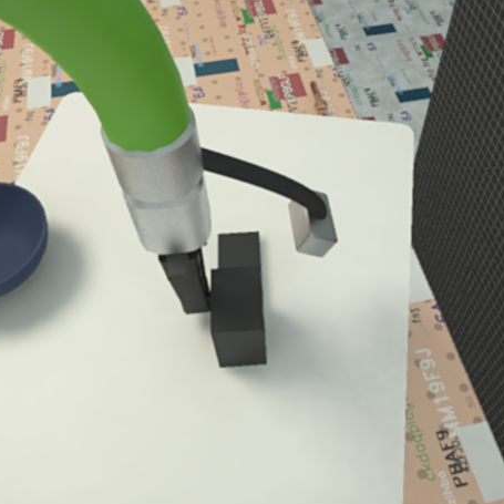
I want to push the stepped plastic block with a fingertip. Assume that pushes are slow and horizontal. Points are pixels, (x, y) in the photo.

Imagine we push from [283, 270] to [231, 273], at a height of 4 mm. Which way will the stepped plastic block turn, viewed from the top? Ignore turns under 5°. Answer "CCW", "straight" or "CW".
CCW

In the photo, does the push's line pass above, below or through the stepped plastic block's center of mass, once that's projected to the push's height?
Above it
